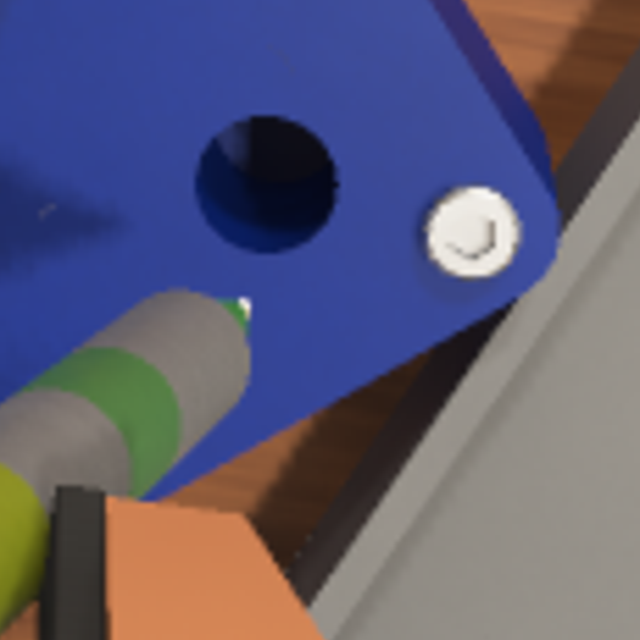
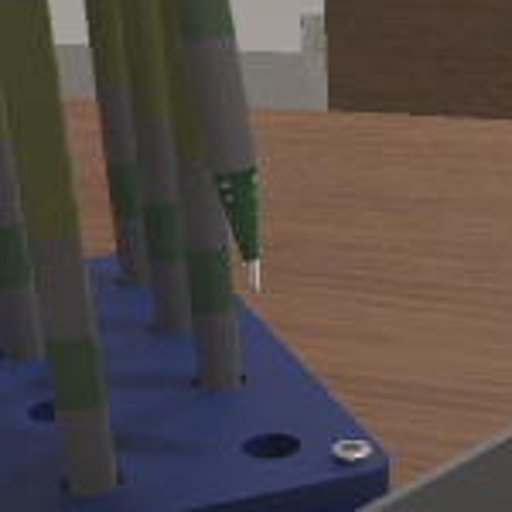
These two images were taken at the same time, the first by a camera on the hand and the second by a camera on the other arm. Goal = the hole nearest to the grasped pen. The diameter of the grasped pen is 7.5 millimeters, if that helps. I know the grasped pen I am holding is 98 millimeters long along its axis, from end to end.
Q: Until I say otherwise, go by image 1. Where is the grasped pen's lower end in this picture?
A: (243, 306)
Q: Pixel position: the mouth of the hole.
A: (266, 185)
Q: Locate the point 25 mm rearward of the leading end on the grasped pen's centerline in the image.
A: (146, 388)
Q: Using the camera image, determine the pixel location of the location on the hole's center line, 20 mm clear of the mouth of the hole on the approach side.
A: (251, 261)
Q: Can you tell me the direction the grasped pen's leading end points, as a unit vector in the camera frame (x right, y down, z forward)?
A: [0.24, -0.11, 0.97]
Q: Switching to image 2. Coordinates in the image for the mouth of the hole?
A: (271, 446)
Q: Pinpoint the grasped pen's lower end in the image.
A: (256, 289)
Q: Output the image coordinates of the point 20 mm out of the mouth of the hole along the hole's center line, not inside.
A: (262, 322)
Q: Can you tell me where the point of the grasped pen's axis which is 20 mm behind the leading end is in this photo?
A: (228, 145)
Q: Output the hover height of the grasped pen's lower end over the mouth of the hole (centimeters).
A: 2.55
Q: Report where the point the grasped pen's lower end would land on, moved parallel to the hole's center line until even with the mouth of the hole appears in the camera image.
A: (268, 449)
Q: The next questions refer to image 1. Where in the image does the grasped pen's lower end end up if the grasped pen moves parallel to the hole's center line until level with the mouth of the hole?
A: (264, 204)
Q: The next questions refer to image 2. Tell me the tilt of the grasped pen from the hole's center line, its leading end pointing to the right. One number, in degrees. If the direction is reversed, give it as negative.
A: 7
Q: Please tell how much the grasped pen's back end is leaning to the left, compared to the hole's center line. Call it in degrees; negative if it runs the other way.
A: 7
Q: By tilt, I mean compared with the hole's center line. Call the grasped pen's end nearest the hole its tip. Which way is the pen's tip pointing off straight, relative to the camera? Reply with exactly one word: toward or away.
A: toward
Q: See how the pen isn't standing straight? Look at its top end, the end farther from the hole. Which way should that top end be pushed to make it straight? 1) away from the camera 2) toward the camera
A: 2
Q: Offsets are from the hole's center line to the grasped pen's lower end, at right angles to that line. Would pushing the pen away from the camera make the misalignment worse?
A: No
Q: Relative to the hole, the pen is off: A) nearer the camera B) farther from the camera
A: A
